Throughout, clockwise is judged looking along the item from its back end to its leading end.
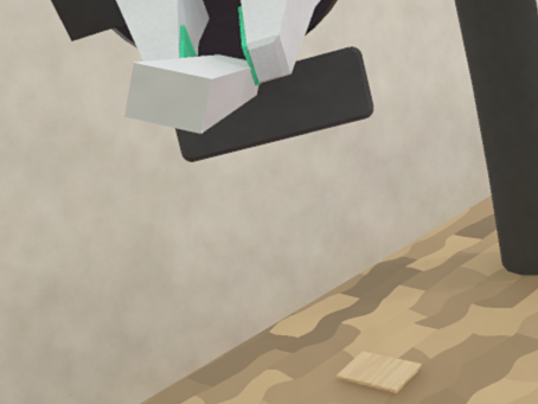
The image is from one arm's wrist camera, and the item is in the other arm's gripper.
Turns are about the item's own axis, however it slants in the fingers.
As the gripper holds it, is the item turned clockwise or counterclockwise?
Counterclockwise
